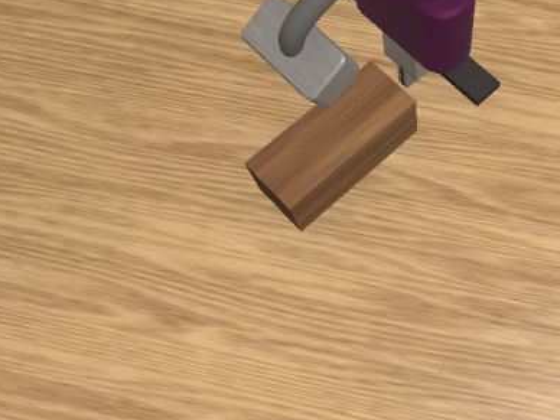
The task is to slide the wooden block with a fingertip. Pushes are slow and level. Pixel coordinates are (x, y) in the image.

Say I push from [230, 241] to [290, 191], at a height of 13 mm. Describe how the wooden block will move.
It slides along with almost no turn.
